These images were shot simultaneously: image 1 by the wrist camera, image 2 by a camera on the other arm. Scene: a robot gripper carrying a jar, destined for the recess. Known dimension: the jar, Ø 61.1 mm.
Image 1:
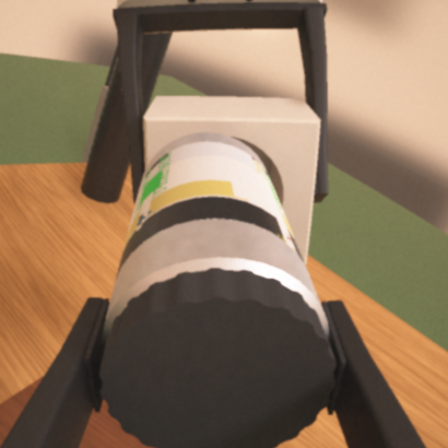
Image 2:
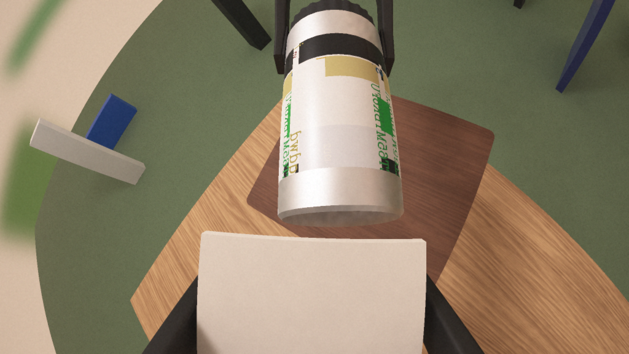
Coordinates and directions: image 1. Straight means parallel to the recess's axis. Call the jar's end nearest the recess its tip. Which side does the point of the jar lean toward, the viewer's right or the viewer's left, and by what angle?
The viewer's left, 3°
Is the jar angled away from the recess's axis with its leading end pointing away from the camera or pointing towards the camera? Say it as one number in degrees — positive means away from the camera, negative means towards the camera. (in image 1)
0
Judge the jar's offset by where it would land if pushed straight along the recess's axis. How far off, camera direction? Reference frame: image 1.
6.4 mm too close to the camera.
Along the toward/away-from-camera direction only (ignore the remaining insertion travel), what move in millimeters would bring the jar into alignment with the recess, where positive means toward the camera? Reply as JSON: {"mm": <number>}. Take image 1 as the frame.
{"mm": -6.4}
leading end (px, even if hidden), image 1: (205, 193)
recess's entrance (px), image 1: (220, 197)
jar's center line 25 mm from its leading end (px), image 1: (207, 216)
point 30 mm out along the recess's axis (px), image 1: (221, 224)
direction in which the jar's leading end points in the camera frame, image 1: [-0.04, -0.36, 0.93]
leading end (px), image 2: (340, 220)
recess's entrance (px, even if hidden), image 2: (325, 243)
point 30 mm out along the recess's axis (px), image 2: (327, 185)
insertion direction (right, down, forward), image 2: [-0.04, 0.96, -0.29]
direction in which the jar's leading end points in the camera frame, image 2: [0.00, 0.96, -0.29]
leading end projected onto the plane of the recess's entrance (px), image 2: (340, 243)
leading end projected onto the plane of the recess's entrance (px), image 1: (206, 185)
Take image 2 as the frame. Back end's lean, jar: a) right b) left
b
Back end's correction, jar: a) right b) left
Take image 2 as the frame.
a
